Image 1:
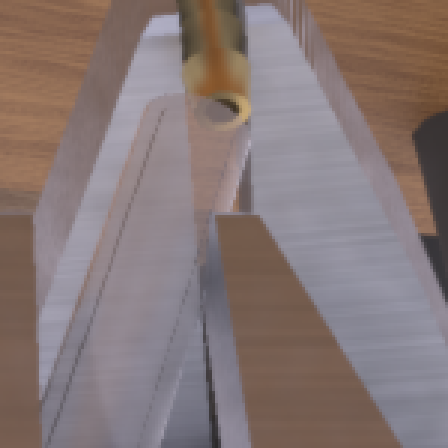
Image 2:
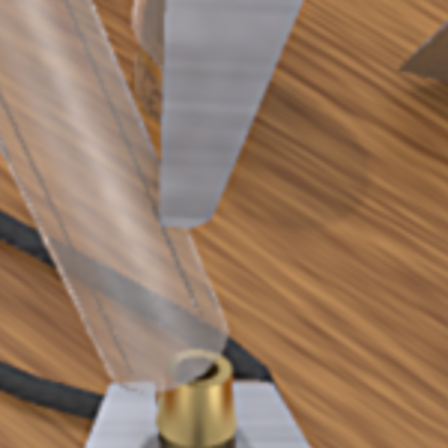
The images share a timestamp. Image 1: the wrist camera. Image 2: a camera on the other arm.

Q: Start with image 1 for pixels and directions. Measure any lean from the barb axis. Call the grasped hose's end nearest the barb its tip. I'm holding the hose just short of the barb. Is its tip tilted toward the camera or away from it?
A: Toward the camera.
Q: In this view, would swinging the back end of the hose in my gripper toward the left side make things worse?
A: Yes
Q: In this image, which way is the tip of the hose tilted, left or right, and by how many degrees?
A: Right, 21 degrees
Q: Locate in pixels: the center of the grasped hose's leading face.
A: (197, 126)
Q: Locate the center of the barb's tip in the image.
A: (222, 111)
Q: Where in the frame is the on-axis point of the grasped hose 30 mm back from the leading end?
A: (101, 417)
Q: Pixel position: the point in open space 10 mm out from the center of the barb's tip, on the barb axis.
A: (235, 192)
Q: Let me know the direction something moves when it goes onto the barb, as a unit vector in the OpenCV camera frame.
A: [0.01, -0.63, 0.78]
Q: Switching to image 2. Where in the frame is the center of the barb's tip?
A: (198, 368)
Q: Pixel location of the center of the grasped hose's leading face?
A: (167, 347)
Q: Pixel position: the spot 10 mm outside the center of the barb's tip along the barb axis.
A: (203, 258)
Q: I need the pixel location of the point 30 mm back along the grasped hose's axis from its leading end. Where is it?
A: (26, 34)
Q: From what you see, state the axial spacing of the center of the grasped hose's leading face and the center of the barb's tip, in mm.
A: 1.8 mm
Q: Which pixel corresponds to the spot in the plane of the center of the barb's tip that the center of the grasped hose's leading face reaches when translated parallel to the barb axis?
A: (166, 367)
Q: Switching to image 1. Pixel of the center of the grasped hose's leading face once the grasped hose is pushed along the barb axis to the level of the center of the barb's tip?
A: (195, 112)
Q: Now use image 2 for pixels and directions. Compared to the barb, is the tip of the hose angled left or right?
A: Right.
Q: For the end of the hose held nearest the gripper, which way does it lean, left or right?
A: left
